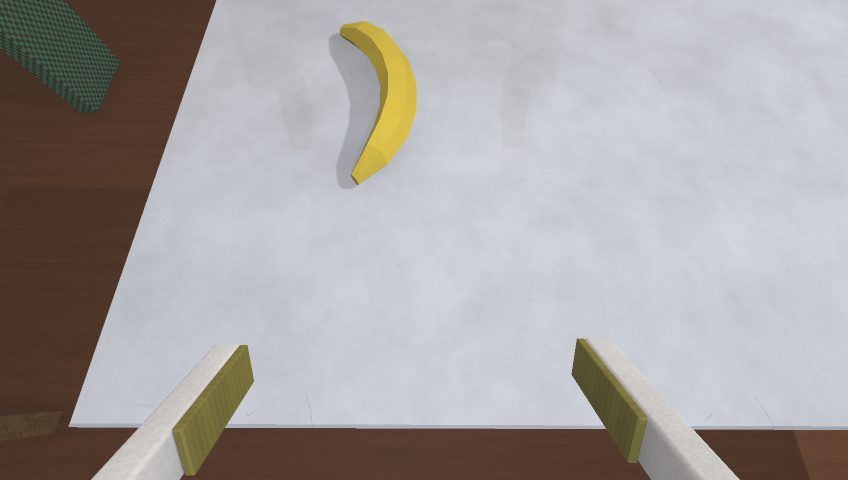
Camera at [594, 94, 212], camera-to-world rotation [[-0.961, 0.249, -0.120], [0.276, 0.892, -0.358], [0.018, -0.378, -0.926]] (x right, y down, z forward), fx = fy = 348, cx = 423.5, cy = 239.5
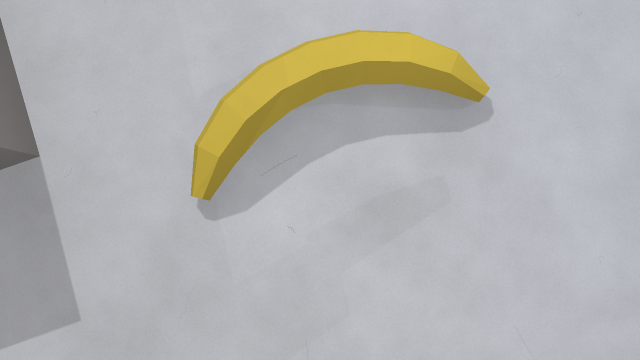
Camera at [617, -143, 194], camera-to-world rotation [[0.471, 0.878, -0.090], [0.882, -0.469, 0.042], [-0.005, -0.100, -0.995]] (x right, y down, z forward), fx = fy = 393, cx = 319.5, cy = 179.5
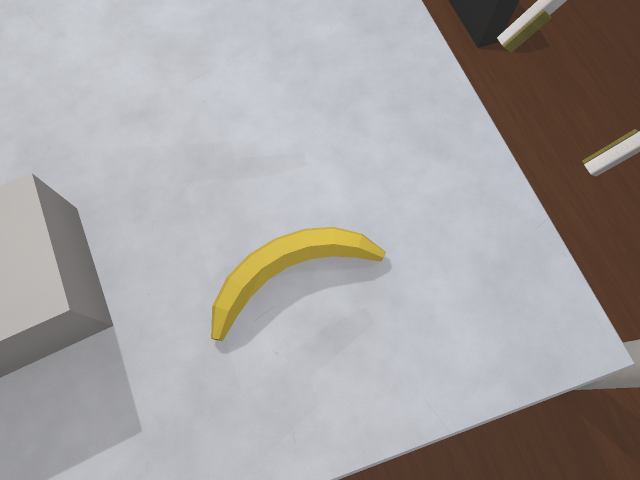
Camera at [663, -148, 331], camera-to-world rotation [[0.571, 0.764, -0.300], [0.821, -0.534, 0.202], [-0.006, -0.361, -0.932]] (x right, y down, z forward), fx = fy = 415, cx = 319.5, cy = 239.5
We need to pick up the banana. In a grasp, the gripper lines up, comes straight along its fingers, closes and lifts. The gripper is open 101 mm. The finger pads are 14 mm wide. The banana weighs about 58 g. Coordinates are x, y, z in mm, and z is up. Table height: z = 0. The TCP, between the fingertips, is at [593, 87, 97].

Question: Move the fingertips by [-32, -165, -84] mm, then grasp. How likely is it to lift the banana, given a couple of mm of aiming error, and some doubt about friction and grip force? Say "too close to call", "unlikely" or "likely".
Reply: too close to call
